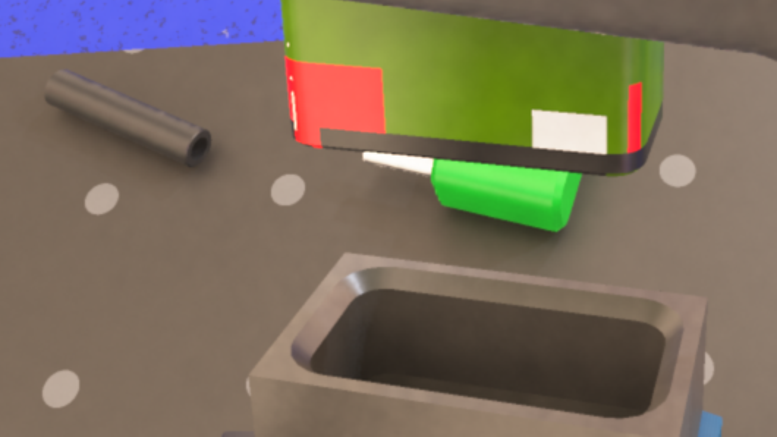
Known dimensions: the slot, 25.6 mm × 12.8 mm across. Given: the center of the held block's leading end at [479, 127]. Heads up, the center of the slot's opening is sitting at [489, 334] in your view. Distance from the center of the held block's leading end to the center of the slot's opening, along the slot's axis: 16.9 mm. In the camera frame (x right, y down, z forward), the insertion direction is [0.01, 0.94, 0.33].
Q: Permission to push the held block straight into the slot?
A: Yes. It's lined up and straight, so guide it straight in.
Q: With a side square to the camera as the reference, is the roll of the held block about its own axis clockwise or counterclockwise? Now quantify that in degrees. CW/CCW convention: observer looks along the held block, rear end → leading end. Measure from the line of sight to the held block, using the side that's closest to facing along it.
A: clockwise, 17.1°
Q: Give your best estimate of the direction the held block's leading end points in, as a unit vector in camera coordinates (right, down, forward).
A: [0.02, 0.94, 0.34]
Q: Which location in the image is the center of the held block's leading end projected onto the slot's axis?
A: [483, 128]
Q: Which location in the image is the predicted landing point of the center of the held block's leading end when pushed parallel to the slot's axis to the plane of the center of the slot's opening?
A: [485, 333]
